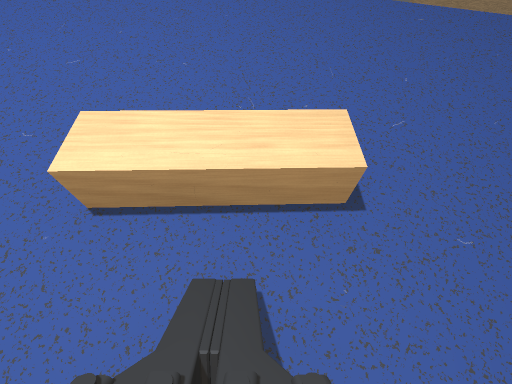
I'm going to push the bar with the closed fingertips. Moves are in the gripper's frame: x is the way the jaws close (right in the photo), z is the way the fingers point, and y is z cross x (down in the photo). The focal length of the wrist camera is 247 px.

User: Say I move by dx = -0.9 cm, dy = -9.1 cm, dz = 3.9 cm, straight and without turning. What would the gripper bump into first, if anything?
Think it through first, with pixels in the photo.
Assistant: Path of the gripper's tip: [223, 295] to [208, 50]
Height above the table: 0.6 cm to 4.7 cm
After 4.0 cm, a finger hits the bar at [187, 169].
Answer: The bar
